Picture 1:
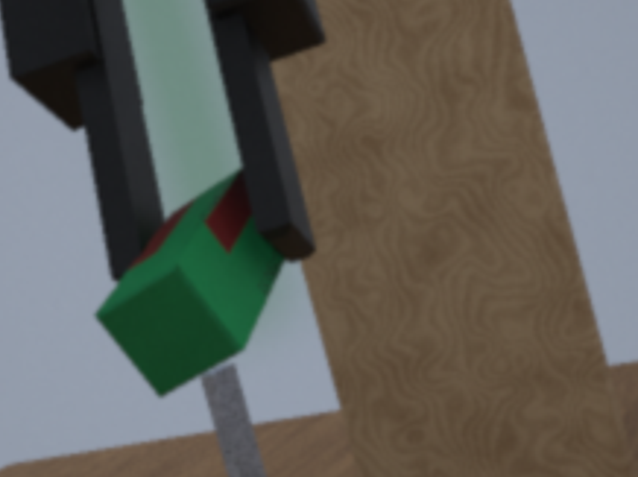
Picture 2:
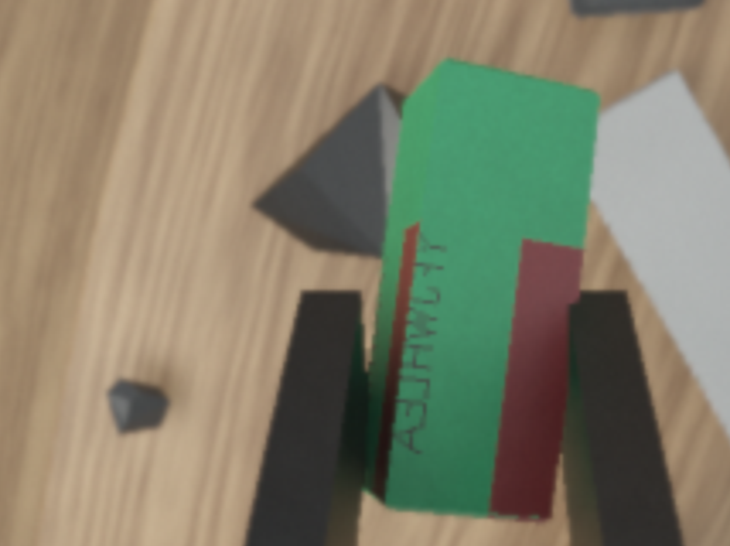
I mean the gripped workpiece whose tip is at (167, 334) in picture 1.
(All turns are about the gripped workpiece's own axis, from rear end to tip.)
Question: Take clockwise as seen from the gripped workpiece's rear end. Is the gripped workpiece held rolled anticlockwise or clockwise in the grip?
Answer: clockwise
